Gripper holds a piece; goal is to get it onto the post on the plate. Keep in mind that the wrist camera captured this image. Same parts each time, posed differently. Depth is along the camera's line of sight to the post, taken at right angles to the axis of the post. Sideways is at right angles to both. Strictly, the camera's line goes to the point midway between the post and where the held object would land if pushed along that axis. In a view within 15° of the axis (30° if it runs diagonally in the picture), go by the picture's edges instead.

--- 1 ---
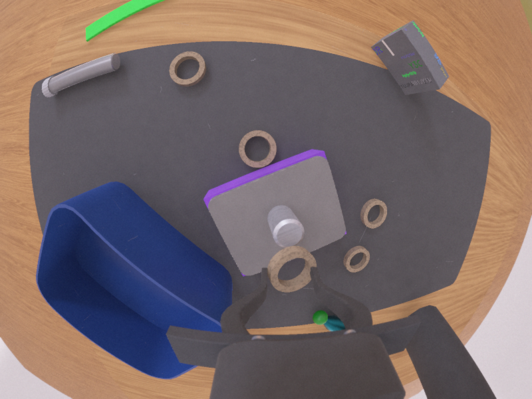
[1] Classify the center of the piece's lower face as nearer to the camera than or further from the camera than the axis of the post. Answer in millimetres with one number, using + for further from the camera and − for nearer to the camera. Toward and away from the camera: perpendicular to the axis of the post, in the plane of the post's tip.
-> 20.3

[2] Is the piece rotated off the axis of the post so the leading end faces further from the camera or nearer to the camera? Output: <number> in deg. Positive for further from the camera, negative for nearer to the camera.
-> -4

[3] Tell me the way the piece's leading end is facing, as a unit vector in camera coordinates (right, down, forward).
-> [-0.28, -0.26, 0.92]

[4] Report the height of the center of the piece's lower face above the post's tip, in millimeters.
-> 3.2 mm

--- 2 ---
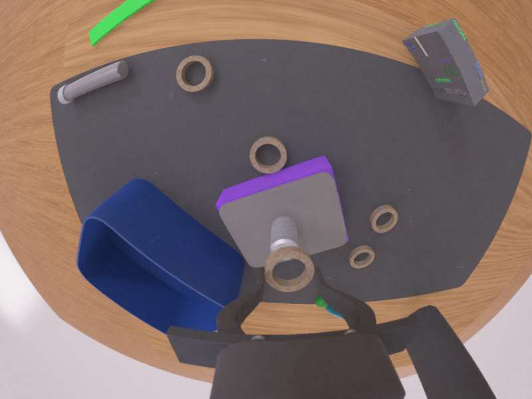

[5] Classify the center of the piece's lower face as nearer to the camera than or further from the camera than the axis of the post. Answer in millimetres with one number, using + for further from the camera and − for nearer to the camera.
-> 0.0

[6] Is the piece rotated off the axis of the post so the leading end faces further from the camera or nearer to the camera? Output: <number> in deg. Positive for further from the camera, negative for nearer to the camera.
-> 13

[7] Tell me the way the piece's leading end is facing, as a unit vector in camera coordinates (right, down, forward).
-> [0.01, -0.27, 0.96]

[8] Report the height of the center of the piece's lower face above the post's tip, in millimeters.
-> 15.0 mm

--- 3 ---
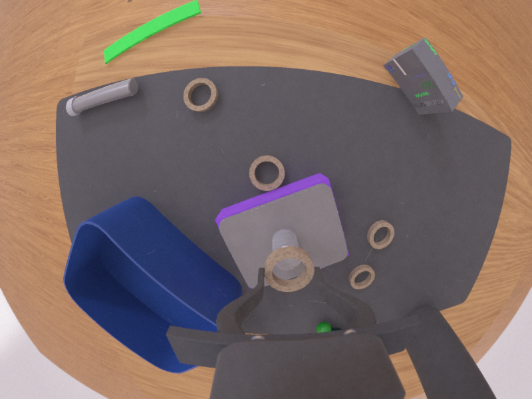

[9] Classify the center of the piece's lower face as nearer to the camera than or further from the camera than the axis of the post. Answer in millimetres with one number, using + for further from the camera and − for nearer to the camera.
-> 0.0

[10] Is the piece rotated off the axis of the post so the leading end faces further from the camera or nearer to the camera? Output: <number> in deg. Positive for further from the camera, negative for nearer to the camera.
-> 0

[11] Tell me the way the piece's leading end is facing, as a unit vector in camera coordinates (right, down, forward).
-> [0.01, -0.27, 0.96]

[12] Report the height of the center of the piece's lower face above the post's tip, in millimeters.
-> 8.6 mm

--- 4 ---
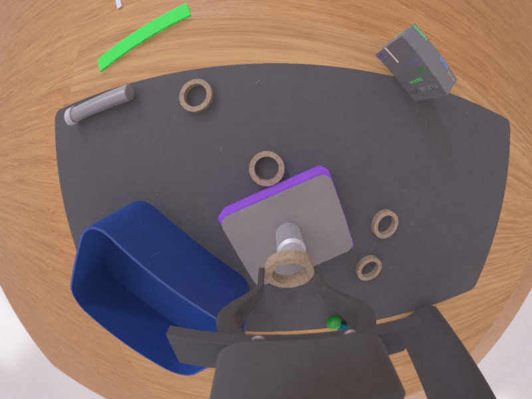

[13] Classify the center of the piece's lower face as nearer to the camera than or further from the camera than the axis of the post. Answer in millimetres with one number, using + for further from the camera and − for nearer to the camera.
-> 3.1

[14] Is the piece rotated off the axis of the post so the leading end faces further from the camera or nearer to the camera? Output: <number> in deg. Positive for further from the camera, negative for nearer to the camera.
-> -18

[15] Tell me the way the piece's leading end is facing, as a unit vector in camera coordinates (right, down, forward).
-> [0.00, -0.56, 0.83]

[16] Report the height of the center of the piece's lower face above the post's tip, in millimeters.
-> 10.4 mm

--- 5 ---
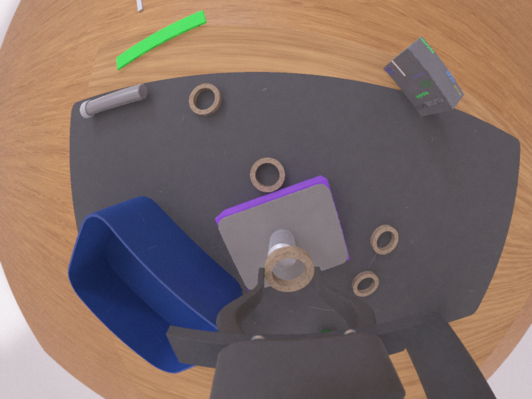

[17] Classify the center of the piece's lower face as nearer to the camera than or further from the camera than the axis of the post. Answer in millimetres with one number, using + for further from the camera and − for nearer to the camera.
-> 2.6

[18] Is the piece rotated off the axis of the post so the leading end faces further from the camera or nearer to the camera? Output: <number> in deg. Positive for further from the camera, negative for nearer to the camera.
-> -4

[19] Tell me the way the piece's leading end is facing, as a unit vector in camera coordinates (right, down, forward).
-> [0.01, -0.27, 0.96]

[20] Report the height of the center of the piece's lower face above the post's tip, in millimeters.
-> 7.6 mm

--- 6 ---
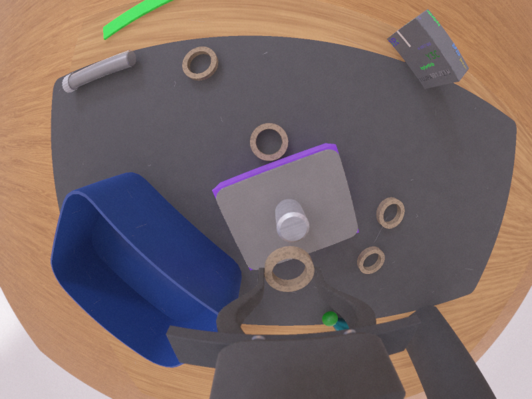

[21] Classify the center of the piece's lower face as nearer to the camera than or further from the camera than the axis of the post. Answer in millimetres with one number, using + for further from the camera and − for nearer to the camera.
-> 26.3

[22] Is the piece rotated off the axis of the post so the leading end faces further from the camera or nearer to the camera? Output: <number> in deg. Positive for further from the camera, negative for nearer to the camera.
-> 0

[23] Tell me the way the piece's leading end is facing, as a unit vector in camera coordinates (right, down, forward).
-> [0.01, -0.28, 0.96]

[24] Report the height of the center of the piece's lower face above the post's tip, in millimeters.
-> 0.1 mm

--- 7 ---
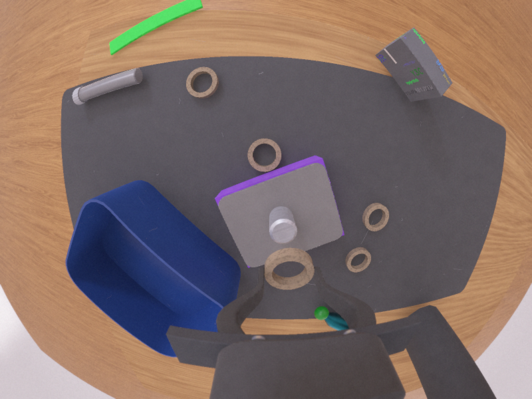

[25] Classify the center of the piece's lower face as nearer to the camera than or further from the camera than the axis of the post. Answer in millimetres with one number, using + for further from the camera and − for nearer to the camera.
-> 13.8

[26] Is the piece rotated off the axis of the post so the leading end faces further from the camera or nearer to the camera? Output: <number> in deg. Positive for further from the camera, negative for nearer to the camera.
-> -9

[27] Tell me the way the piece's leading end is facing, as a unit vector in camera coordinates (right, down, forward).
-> [0.01, -0.44, 0.90]

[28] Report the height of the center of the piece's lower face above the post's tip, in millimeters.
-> 22.8 mm

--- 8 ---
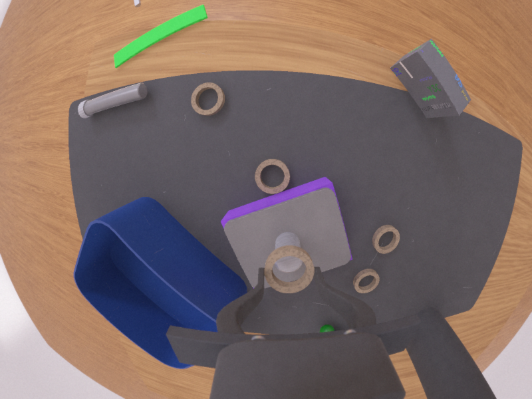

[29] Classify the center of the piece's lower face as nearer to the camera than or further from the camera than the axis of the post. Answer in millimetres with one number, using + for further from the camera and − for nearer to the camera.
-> -2.7

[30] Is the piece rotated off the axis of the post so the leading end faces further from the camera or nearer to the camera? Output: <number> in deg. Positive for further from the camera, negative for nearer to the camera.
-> 9

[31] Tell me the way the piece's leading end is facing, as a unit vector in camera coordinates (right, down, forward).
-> [0.08, -0.11, 0.99]

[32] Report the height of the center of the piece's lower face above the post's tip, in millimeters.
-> 10.3 mm
